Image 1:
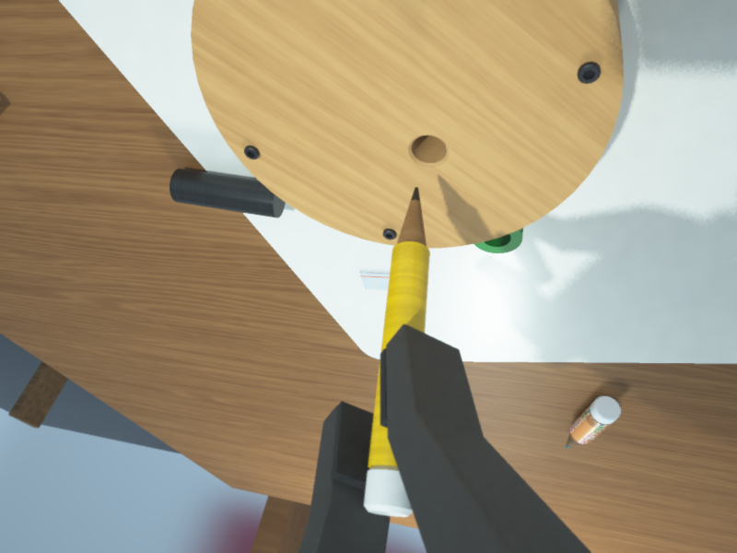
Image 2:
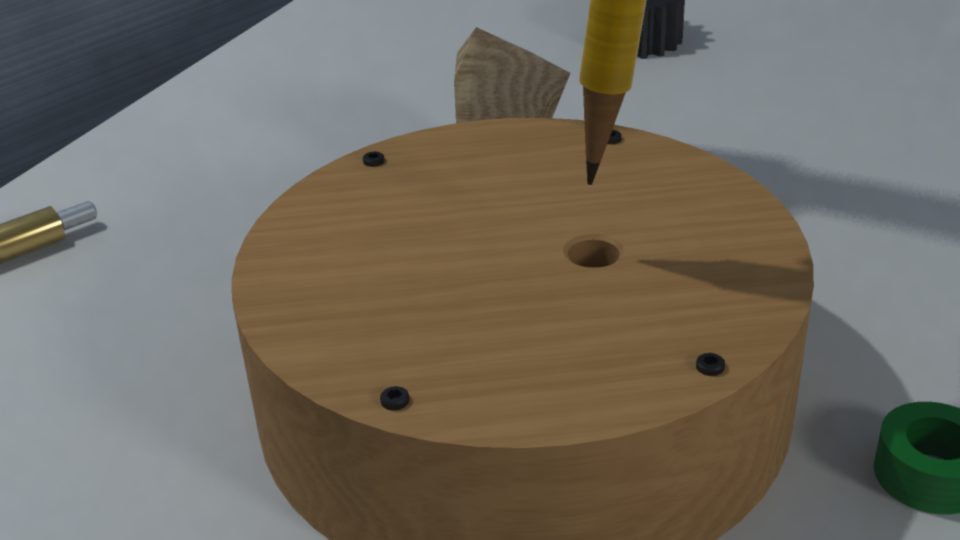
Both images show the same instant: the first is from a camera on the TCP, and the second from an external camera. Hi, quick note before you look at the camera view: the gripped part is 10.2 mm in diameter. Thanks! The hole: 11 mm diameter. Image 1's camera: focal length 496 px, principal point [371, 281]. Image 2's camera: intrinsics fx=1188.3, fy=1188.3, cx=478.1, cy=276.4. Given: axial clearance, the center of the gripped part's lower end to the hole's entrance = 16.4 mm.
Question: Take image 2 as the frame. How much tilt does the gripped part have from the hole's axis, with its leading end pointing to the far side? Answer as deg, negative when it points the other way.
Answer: -1
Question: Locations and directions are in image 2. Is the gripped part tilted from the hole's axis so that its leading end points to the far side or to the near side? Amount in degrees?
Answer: 1° to the near side
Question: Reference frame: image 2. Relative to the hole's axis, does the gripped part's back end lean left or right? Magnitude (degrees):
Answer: 7° right
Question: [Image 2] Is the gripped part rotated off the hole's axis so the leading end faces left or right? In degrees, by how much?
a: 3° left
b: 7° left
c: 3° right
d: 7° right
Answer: b
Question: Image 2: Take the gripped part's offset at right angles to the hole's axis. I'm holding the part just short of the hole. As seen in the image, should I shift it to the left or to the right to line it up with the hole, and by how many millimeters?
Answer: To the right, 1.0 mm
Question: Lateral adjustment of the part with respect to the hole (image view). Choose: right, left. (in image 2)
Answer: Right
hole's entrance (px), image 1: [428, 151]
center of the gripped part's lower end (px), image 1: [416, 188]
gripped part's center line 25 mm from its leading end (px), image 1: [410, 260]
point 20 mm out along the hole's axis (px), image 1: [417, 198]
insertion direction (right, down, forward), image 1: [0.22, -0.81, 0.54]
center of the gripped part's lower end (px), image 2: [589, 183]
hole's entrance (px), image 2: [593, 250]
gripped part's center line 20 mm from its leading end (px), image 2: [603, 93]
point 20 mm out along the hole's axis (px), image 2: [594, 167]
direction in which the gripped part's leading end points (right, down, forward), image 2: [-0.08, 0.82, 0.56]
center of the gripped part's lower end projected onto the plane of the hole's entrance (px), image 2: [588, 251]
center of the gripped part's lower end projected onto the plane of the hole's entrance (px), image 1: [425, 150]
